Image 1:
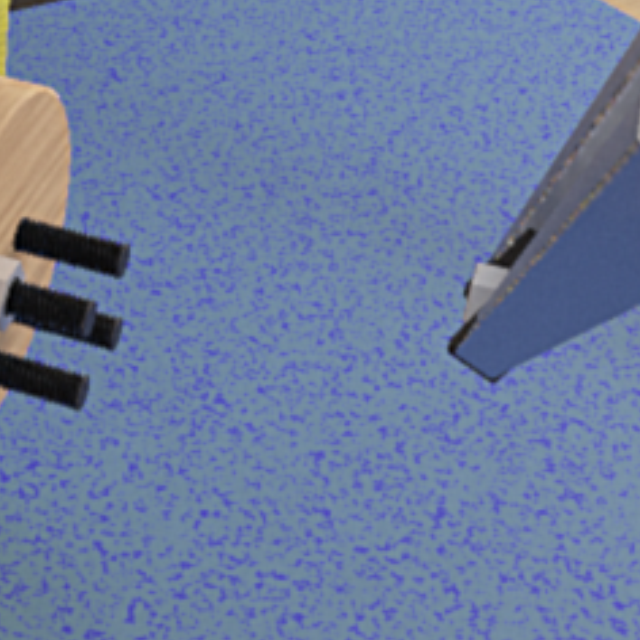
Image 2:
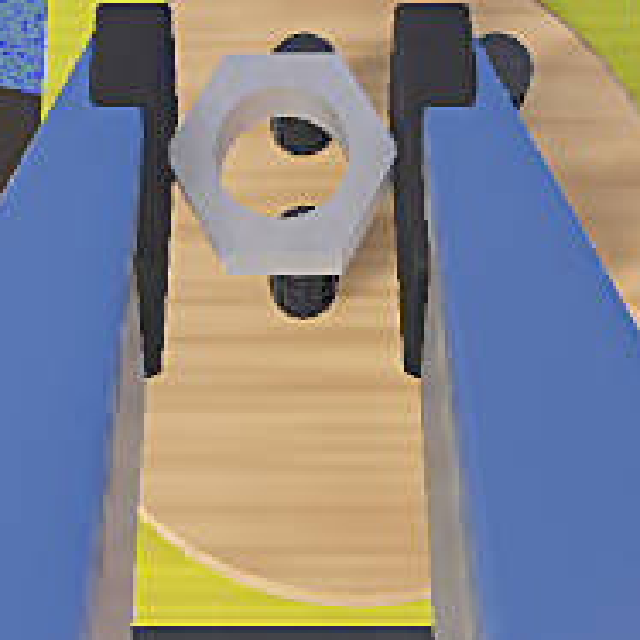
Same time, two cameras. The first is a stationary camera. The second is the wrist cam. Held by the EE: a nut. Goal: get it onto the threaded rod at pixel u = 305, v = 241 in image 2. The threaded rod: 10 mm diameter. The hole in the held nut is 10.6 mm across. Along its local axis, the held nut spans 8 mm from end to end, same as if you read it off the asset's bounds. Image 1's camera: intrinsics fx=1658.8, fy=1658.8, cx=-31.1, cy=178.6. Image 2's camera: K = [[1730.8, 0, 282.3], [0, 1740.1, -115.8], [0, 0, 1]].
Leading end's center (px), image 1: (467, 299)
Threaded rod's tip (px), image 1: (124, 261)
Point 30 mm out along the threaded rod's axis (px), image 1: (237, 291)
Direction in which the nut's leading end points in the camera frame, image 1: [-0.93, -0.22, 0.29]
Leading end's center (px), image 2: (284, 178)
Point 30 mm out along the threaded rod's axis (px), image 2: (308, 184)
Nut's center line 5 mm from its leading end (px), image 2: (282, 162)
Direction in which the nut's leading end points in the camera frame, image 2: [0.03, 0.41, 0.91]
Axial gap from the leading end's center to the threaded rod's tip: 84 mm
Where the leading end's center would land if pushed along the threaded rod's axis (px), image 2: (284, 346)
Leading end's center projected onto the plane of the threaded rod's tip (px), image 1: (132, 213)
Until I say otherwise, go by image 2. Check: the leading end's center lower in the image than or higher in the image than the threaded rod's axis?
Lower
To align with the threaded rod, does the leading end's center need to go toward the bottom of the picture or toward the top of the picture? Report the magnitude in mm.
Up, 13 mm
